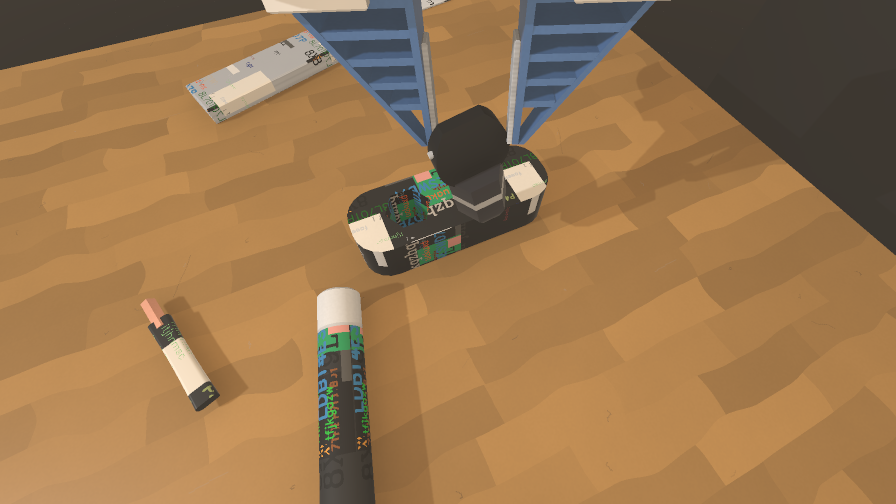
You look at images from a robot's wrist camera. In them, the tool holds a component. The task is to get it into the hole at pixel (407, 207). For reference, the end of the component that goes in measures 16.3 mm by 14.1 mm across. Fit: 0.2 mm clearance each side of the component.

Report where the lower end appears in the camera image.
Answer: (484,207)
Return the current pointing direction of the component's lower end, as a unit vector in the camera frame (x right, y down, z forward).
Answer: [0.20, 0.43, 0.88]
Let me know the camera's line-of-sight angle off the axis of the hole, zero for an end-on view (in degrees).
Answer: 36
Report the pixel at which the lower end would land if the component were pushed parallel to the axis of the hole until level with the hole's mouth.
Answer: (482,224)
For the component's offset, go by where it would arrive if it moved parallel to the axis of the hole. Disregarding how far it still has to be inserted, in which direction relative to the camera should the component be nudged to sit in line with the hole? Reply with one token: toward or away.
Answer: away
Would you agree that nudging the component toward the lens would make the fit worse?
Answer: Yes
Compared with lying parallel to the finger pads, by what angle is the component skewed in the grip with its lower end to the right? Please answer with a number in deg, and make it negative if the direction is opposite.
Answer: +9
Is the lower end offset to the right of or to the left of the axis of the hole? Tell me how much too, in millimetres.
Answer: 25.5 mm right
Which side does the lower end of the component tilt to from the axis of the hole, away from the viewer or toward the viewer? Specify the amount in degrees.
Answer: 2° away
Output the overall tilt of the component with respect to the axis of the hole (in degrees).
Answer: 12
